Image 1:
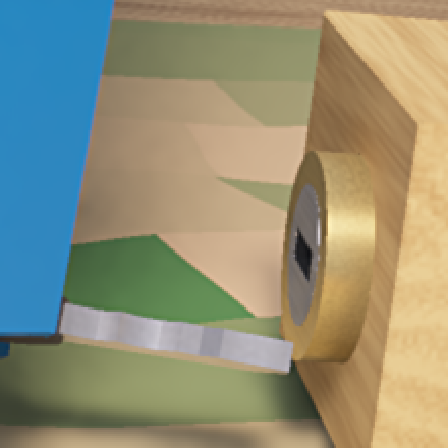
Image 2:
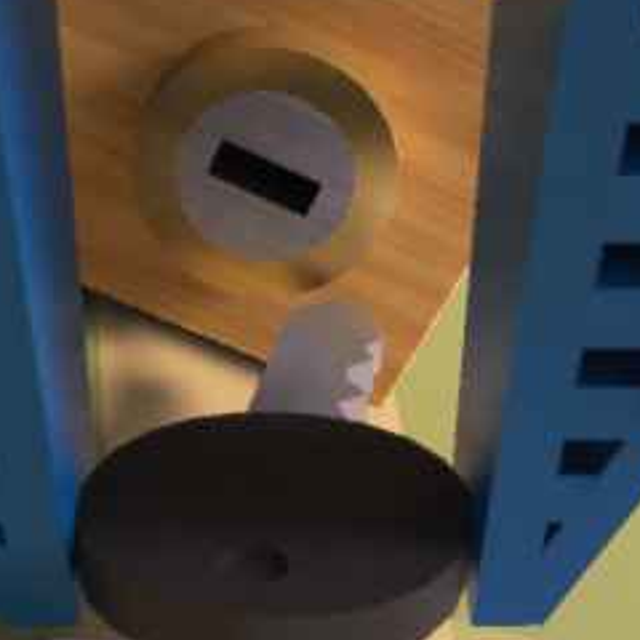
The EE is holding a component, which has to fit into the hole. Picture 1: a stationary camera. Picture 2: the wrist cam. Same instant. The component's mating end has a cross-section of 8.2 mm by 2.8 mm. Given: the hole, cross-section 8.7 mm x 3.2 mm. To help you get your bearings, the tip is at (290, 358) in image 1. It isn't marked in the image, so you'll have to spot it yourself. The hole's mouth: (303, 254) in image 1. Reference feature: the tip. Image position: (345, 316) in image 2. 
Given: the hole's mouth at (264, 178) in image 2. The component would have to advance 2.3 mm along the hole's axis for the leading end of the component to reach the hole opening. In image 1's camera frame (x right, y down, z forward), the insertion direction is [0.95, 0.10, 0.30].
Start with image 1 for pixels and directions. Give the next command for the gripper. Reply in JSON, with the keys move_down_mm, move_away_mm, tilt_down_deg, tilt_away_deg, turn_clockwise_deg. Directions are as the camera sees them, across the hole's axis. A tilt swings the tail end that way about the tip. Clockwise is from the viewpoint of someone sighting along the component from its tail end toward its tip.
{"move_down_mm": -10.1, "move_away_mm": 7.8, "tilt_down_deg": 6, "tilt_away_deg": -8, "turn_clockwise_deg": 25}
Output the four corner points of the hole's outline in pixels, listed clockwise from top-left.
(298, 226), (313, 253), (309, 284), (293, 256)
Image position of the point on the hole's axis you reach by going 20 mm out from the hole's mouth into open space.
(104, 242)
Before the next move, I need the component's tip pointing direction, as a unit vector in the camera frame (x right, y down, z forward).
[0.97, 0.19, 0.14]
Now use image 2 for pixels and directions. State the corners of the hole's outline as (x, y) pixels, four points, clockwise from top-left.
(222, 138), (323, 184), (305, 217), (205, 173)
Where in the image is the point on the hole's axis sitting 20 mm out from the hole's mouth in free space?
(248, 304)
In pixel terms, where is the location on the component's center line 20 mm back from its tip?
(308, 427)
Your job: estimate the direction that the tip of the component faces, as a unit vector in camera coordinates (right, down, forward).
[0.17, -0.47, 0.86]
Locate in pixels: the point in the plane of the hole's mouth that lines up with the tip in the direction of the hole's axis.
(345, 303)
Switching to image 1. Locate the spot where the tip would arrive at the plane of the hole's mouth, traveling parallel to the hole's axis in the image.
(313, 359)
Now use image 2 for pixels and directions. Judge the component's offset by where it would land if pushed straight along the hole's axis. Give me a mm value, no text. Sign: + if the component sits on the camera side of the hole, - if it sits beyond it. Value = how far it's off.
-10.6
